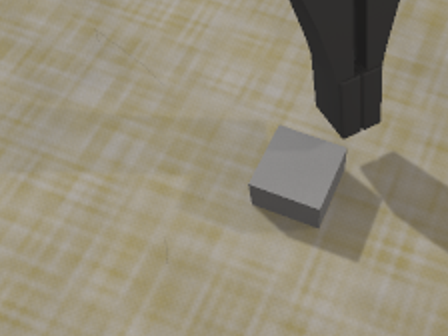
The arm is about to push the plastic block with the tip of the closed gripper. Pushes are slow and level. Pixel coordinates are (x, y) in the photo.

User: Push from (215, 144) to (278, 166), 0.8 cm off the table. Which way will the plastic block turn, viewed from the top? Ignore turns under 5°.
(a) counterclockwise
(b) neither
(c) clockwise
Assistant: b
